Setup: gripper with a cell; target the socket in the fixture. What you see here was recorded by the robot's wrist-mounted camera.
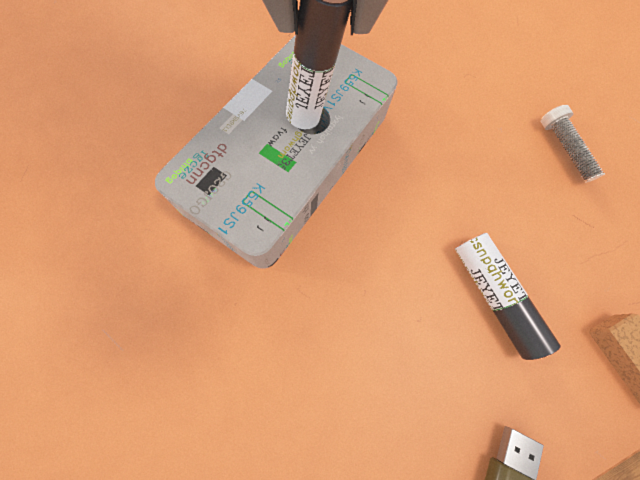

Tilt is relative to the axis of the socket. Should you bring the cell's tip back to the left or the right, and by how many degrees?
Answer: The right, 8°
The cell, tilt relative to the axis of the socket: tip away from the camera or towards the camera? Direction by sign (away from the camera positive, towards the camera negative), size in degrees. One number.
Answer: 0
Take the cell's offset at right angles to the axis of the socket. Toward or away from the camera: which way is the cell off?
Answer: Away from the camera
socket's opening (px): [312, 119]
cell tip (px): [303, 115]
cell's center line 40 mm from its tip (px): [321, 22]
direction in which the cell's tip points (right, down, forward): [-0.19, 0.30, 0.93]
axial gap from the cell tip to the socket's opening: 1.1 mm
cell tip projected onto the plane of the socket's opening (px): [303, 117]
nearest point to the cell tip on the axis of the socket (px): [312, 117]
